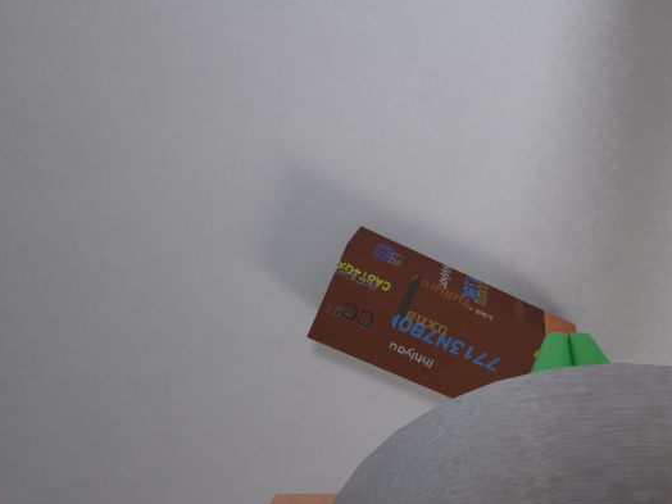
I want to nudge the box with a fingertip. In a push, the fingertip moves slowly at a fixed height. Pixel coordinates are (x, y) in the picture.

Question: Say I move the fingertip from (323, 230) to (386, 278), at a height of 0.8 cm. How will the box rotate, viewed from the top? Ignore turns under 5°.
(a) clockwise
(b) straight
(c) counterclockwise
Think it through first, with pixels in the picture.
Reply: In the picture, it goes mostly right.
The center of mass is at (445, 330). Projected to the push's height, it's at (447, 325).
The push's line passes through the center of mass.
Pushing right, through the center of mass, slides it with almost no turn.
Answer: b
